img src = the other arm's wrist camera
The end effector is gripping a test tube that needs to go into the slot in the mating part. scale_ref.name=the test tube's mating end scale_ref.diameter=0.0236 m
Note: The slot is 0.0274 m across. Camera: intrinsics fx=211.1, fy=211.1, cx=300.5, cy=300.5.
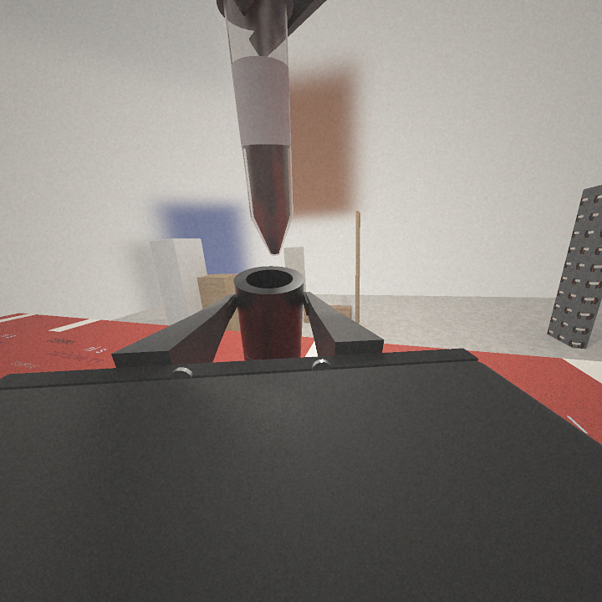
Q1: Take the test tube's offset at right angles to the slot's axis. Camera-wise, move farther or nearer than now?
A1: Nearer
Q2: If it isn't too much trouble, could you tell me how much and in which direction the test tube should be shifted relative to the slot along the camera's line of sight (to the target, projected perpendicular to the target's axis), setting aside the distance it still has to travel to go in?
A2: 10.6 mm toward the camera
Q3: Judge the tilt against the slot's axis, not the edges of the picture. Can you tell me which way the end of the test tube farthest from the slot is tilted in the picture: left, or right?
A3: Left
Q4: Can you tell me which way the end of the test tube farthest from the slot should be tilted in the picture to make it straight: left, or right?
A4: Right
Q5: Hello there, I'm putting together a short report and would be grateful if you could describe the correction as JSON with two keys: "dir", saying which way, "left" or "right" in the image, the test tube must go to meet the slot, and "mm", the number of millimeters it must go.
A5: {"dir": "left", "mm": 3.6}
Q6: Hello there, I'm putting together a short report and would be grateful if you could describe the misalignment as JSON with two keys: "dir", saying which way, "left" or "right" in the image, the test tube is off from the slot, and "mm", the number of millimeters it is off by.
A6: {"dir": "right", "mm": 3.6}
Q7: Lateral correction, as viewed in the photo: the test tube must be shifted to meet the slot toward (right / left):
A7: Left
